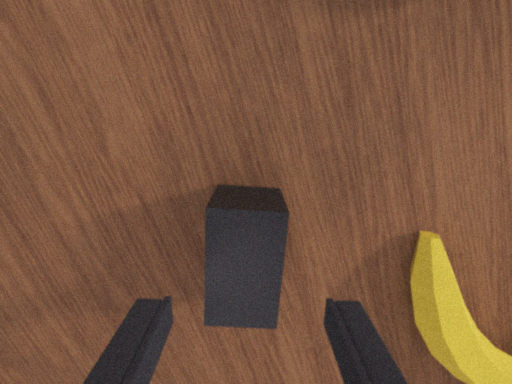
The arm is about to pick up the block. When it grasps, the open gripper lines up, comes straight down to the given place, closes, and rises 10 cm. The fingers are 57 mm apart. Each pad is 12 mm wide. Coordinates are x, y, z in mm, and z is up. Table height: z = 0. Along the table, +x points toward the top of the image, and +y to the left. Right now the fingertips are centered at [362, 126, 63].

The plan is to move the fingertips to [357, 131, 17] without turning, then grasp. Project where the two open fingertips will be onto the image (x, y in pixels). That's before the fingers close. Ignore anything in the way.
[189, 257] and [292, 259]

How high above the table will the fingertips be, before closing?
17 mm

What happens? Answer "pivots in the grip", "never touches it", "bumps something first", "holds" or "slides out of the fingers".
holds
